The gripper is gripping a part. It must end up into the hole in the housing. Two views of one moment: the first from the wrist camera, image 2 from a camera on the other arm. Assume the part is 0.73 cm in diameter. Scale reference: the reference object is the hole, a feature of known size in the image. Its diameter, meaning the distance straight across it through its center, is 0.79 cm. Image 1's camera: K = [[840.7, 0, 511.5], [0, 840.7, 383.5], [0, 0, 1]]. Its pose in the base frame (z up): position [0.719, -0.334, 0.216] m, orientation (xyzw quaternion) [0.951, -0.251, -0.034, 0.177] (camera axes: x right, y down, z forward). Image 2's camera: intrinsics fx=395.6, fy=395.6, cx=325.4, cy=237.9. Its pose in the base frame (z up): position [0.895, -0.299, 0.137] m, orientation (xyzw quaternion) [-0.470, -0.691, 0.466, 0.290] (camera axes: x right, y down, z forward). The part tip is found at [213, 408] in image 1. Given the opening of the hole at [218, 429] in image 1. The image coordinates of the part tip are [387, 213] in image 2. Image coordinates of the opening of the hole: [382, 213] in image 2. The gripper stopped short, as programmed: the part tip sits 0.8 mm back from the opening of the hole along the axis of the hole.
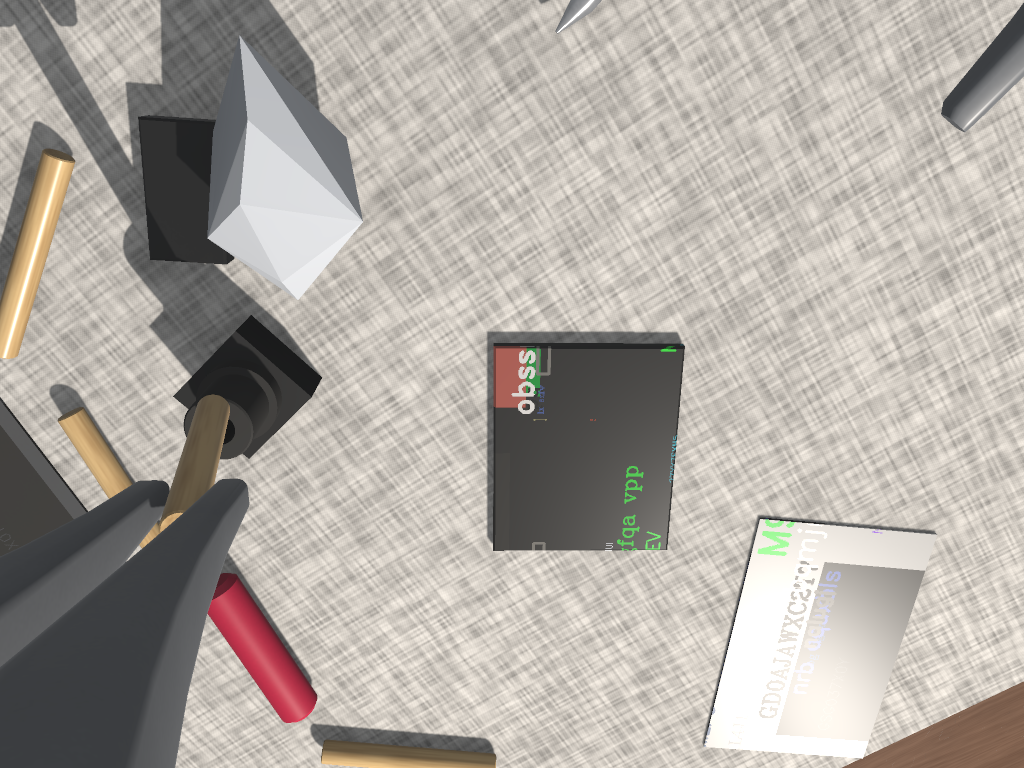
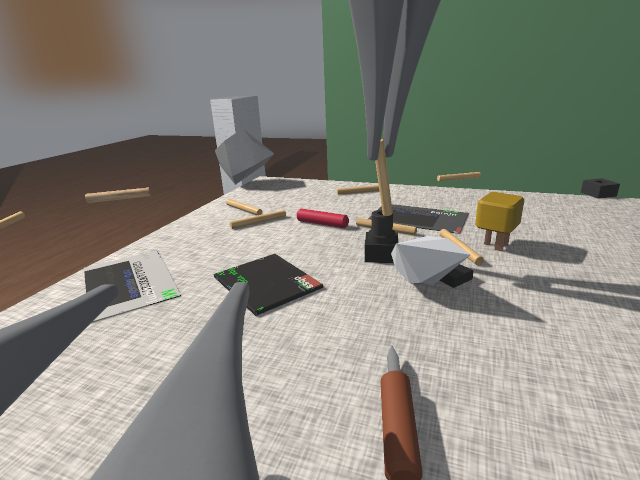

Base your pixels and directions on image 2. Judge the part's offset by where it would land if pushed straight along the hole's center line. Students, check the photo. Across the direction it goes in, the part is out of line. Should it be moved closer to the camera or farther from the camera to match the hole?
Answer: Farther
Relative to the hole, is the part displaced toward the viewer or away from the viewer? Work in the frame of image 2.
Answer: Toward the viewer
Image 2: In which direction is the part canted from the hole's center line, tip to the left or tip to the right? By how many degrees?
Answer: 8° right
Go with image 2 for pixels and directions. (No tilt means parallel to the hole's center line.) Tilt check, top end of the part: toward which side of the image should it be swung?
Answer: Right
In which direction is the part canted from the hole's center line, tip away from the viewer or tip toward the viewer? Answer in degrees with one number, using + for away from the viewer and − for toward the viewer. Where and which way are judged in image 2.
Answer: 9
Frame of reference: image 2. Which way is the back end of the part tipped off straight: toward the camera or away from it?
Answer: The back end is tipped toward the camera.
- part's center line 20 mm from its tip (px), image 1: [204, 444]
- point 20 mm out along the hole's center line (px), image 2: [382, 187]
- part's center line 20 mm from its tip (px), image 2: [384, 189]
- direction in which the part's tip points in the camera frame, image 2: [0.19, 0.84, 0.50]
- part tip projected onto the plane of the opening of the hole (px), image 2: [387, 214]
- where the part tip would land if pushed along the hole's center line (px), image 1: [214, 407]
